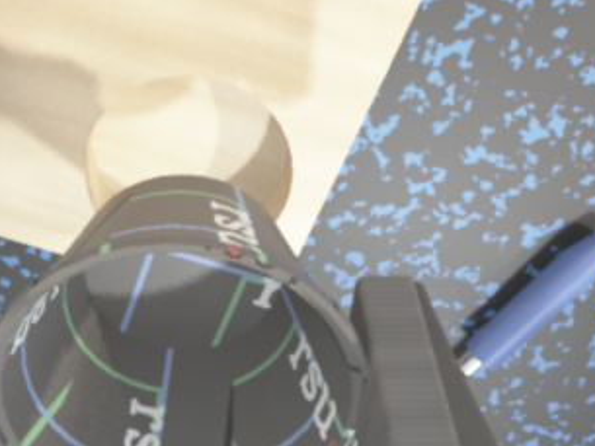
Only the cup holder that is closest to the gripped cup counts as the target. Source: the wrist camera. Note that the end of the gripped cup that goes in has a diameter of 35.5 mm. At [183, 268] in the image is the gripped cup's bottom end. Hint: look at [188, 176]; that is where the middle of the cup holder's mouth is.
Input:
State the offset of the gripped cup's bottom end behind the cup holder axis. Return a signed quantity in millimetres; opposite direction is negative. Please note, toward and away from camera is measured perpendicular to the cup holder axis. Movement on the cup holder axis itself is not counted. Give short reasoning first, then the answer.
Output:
Leading end at [183, 268], cup holder at [188, 176]
Gap along the axis ≈ 29.4 mm
Pushed straight in, it lands at [187, 186]
Its miss has a component of 10.7 px away from the viewer
Scale that way ≈ 4.66 px/mm
Offset = 10.7 / 4.66 = 2.3 mm
Final answer: 2.3

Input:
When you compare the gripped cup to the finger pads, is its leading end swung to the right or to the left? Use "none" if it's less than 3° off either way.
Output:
none

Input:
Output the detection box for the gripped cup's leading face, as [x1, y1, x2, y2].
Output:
[79, 174, 287, 350]

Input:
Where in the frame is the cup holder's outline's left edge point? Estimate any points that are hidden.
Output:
[84, 170]

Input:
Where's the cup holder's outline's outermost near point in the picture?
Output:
[193, 74]

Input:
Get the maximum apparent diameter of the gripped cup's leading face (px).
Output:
208

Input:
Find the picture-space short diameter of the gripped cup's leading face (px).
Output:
175

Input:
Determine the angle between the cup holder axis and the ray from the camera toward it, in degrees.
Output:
27

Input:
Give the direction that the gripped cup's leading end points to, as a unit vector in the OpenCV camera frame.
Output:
[0.04, -0.63, 0.78]

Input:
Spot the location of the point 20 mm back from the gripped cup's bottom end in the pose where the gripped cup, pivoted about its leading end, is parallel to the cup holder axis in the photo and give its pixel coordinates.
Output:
[179, 338]
